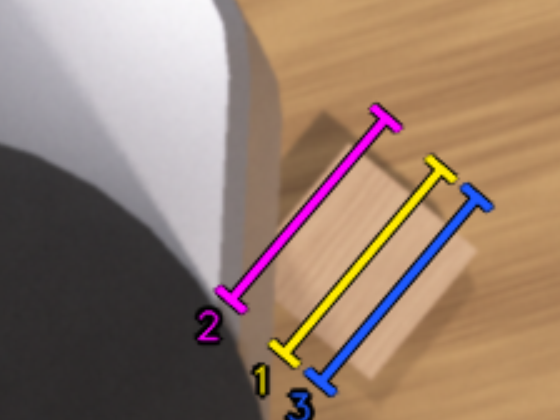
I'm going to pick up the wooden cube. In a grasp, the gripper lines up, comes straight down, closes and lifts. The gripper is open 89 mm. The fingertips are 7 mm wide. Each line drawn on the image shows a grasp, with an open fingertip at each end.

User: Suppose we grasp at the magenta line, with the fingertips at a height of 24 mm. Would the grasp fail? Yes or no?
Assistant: No
